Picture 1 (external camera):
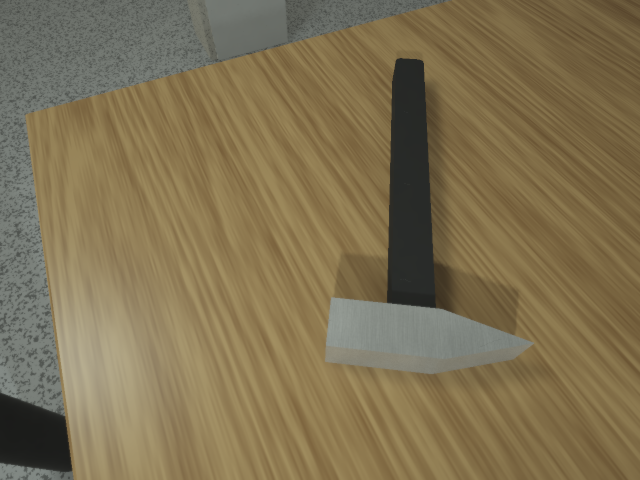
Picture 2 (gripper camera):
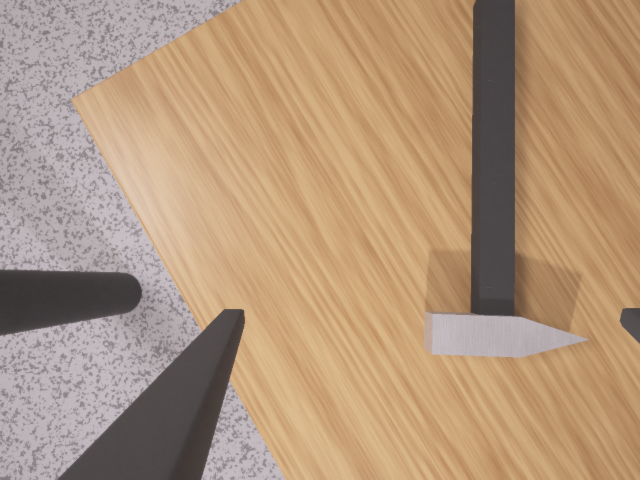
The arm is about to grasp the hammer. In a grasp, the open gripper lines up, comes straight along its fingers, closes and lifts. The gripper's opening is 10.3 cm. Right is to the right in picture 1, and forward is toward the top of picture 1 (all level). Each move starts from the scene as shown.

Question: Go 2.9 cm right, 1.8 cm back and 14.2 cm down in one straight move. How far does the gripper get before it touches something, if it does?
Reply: About 13.8 cm

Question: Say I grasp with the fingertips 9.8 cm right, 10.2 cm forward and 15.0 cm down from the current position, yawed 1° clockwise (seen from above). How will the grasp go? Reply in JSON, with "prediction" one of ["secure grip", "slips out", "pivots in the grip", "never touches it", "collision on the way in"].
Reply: {"prediction": "pivots in the grip"}

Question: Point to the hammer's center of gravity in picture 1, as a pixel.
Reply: (405, 309)

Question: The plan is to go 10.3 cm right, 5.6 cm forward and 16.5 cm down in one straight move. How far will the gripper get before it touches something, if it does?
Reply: About 19.2 cm

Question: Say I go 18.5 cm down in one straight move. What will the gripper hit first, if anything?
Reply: The hammer
